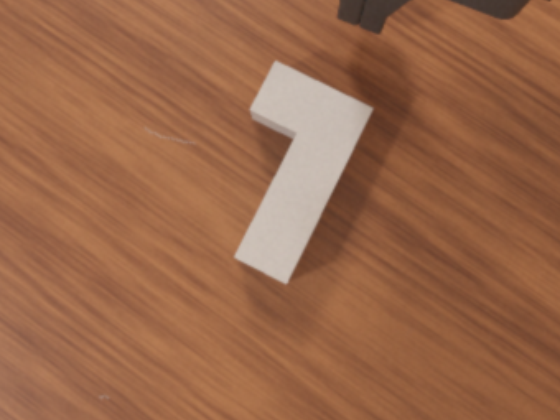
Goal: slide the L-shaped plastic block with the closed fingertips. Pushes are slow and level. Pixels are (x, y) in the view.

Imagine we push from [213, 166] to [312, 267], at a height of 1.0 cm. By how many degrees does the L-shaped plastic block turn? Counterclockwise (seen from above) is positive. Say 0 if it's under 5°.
42
